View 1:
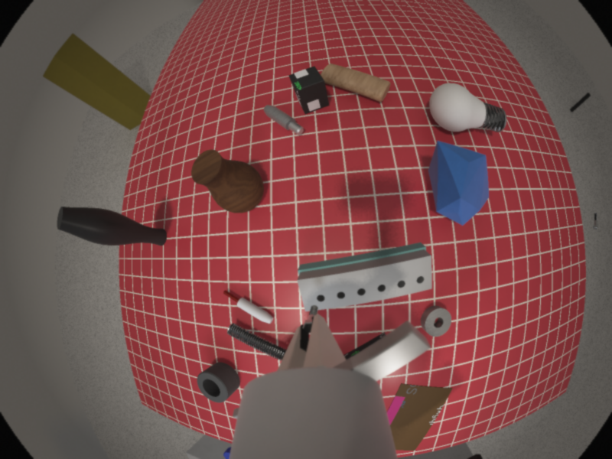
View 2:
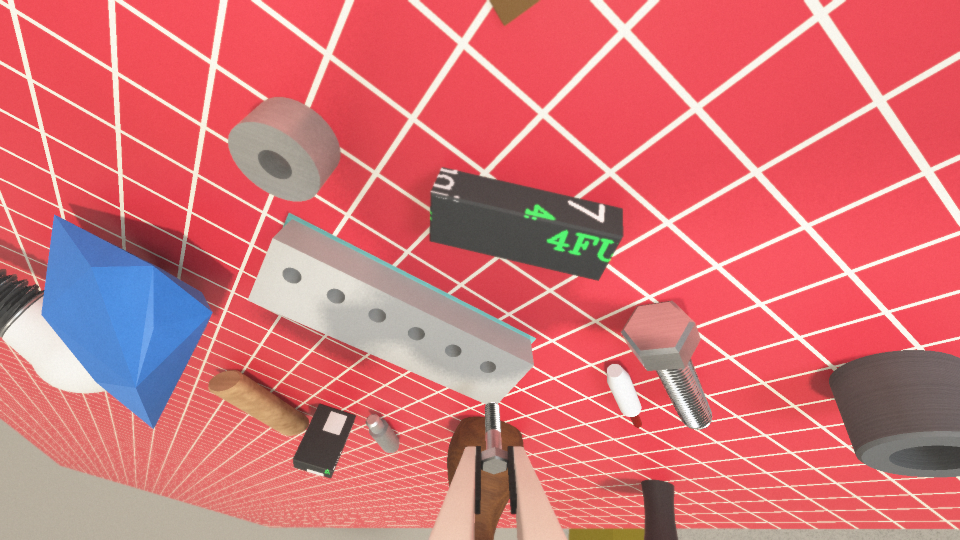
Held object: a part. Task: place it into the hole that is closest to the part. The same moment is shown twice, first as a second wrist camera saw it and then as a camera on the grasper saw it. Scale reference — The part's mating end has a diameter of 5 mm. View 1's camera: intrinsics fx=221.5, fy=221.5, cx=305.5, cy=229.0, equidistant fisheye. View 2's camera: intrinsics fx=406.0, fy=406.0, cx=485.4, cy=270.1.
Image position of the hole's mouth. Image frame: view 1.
(320,298)
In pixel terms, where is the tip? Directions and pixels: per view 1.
(314,308)
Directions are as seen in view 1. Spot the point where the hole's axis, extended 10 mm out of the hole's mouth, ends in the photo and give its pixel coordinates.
(319,305)
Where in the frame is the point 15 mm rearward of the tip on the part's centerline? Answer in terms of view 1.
(311,321)
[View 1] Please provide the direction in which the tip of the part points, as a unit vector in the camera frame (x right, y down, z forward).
[0.16, -0.23, 0.96]
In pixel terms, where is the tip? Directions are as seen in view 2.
(491,406)
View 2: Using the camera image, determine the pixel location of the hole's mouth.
(488,367)
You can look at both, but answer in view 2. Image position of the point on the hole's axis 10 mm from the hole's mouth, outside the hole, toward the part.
(488,388)
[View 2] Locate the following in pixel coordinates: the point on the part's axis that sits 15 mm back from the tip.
(493,446)
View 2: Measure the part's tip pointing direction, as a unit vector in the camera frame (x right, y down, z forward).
[-0.03, -0.53, 0.85]
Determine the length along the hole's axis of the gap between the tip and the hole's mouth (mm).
15
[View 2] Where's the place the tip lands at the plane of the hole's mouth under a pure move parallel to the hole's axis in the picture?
(491,373)
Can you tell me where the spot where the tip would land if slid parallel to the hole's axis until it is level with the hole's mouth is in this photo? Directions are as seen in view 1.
(316,296)
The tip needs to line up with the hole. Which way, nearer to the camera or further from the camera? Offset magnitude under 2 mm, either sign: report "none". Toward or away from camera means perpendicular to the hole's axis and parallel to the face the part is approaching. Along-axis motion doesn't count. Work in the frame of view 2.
nearer
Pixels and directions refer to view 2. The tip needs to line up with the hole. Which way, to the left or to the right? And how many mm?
1 mm left
